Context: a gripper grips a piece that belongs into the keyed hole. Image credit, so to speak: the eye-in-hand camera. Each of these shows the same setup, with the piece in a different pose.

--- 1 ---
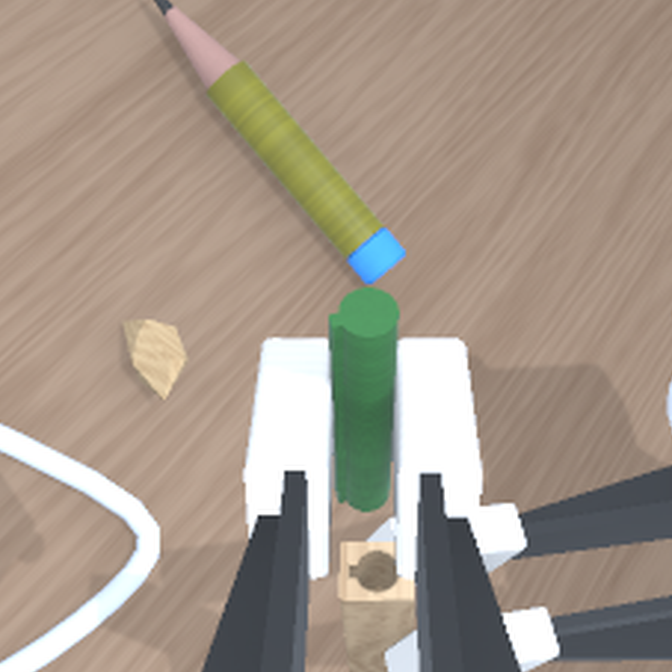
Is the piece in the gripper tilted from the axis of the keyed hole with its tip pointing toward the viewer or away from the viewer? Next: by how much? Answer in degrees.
3° toward
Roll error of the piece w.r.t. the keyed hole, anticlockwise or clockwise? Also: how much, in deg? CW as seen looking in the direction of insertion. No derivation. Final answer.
17° anticlockwise
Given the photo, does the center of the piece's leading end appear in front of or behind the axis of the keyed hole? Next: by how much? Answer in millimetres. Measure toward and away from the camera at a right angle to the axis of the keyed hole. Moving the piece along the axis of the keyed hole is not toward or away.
3.8 mm behind
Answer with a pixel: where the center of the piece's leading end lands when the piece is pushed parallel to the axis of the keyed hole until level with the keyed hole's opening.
[369, 550]
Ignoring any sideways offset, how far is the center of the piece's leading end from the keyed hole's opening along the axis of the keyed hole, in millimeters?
27.2 mm

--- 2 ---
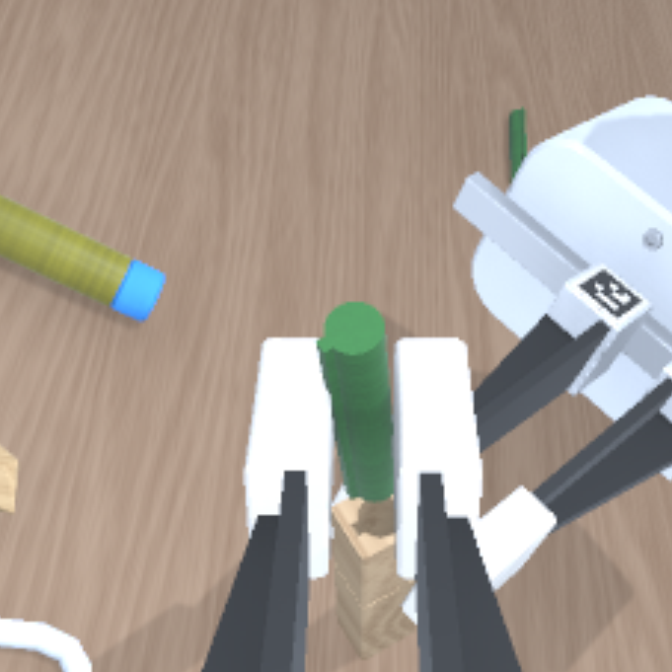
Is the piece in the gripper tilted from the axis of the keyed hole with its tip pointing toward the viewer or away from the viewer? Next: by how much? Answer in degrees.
5° away
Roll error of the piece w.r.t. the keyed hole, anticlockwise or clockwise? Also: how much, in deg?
1° anticlockwise
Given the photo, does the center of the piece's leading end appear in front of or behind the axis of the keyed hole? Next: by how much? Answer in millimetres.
0.8 mm behind
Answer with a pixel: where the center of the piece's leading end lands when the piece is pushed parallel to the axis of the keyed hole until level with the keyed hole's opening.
[373, 510]
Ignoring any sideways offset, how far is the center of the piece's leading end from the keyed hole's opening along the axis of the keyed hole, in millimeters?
11.0 mm

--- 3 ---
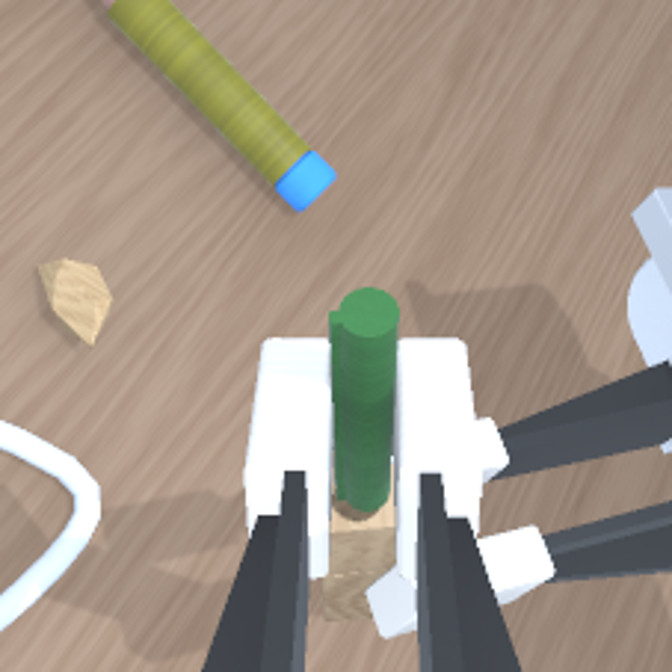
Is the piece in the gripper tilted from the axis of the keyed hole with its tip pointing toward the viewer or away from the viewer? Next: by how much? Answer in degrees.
5° toward
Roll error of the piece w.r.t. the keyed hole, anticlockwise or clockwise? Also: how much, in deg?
5° anticlockwise
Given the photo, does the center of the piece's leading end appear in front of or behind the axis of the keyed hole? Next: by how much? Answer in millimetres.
0.3 mm behind
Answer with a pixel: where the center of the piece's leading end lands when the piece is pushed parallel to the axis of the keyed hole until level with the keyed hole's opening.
[366, 495]
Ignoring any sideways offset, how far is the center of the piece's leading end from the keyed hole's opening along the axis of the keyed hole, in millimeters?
2.3 mm

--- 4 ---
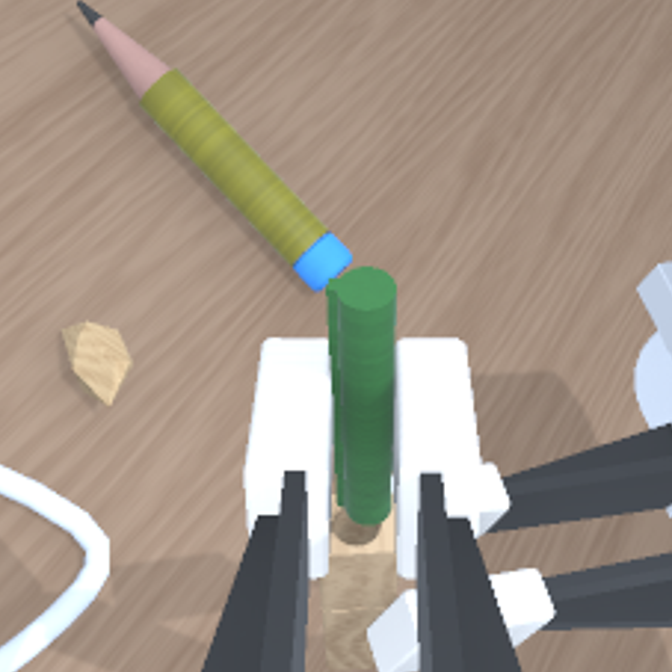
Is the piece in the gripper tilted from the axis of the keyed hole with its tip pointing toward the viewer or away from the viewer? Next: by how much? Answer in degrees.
5° toward
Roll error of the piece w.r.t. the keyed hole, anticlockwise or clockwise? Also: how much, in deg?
14° clockwise
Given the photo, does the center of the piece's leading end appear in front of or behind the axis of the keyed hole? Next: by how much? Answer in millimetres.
1.1 mm in front
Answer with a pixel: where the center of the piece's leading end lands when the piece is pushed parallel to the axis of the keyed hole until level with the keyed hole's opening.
[368, 529]
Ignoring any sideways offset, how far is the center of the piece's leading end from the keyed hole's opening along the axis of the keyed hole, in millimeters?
8.2 mm

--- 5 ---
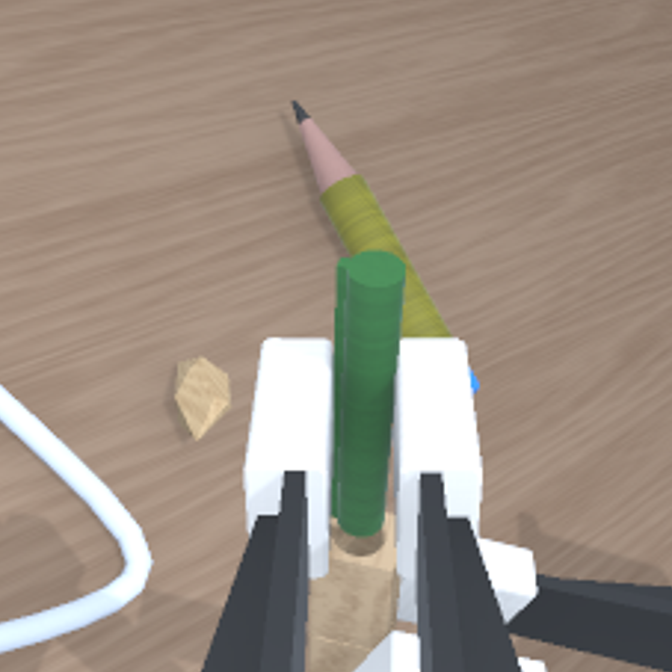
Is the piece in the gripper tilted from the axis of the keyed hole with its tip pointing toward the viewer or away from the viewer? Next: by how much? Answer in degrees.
0°
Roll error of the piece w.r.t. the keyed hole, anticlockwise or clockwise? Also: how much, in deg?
0°
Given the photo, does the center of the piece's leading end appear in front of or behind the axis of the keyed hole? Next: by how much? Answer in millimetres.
0.0 mm
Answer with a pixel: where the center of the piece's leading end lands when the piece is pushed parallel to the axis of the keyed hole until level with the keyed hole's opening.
[359, 535]
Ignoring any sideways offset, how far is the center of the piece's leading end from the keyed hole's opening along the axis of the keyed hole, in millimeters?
4.2 mm

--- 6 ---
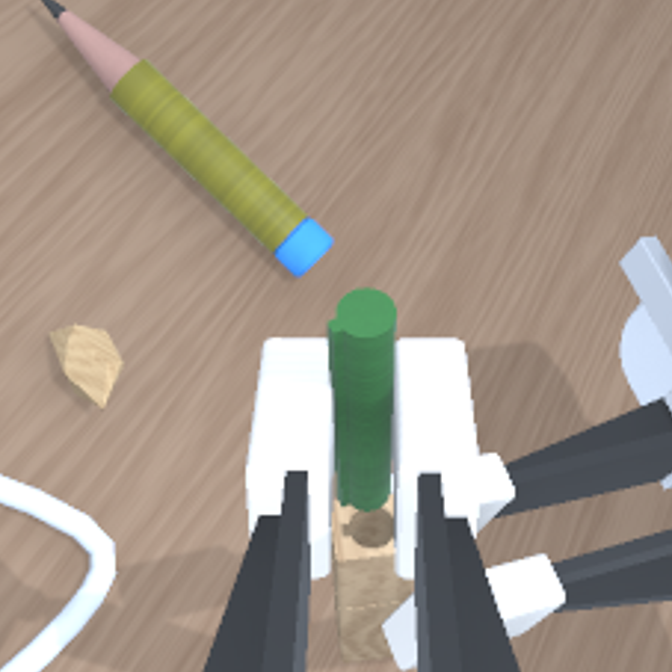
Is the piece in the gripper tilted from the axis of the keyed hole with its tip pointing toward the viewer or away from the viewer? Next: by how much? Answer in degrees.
0°
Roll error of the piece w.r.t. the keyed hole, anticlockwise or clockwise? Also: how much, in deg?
19° anticlockwise
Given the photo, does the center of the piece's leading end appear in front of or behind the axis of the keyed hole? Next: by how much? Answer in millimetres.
1.4 mm behind
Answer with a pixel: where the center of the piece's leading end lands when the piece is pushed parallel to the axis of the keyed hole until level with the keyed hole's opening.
[366, 518]
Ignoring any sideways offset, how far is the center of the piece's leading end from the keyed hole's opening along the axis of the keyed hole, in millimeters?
10.5 mm
